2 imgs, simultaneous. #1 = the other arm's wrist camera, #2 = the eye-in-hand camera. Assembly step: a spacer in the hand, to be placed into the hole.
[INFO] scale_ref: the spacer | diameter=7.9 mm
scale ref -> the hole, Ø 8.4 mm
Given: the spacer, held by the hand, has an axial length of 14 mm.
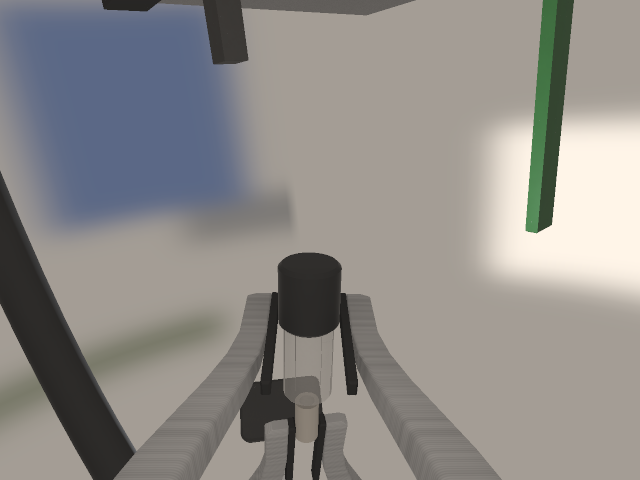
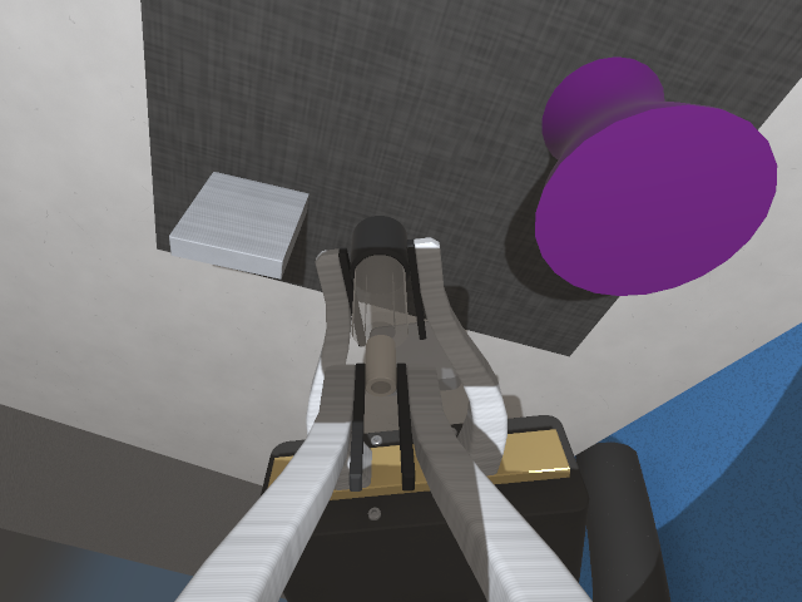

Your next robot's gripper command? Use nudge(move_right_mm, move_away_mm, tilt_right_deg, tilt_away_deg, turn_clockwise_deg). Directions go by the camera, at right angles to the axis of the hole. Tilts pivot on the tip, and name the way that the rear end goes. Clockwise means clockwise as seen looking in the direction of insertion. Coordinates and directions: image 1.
nudge(0.2, 0.1, 0, 0, 0)
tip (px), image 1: [307, 400]
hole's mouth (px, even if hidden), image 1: [307, 388]
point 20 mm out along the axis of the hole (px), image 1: [306, 437]
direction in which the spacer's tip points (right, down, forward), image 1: [0.03, -0.95, -0.32]
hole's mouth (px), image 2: [380, 332]
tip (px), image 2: [380, 345]
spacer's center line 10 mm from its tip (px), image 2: [380, 374]
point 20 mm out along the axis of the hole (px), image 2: [380, 391]
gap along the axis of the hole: 4.7 mm
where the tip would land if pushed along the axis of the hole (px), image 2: [380, 332]
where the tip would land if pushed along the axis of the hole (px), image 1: [307, 388]
